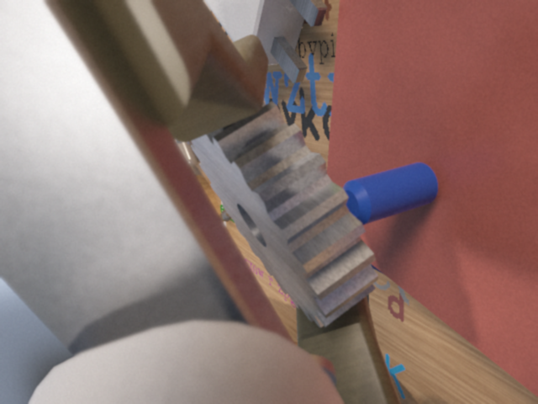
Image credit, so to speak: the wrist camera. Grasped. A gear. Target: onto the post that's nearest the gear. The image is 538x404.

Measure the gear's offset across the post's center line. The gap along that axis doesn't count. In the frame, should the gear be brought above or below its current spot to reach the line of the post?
Below
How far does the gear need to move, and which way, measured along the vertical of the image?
6 mm toward the bottom
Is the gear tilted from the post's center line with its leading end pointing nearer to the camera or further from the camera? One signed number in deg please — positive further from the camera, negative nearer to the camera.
-14
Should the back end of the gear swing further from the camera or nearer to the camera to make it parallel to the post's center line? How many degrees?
Nearer, 14 deg
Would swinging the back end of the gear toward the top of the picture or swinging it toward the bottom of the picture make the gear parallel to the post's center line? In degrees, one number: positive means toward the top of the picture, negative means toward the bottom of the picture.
18
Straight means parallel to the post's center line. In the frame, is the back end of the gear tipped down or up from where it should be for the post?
down
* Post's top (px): (349, 204)
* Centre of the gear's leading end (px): (298, 194)
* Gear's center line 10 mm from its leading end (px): (263, 217)
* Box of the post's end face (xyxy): [340, 190, 359, 219]
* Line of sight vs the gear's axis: 75 deg
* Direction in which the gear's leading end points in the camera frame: [0.81, -0.54, 0.21]
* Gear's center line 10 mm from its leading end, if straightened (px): (261, 204)
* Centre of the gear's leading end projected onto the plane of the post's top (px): (341, 182)
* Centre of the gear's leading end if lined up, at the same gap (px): (306, 217)
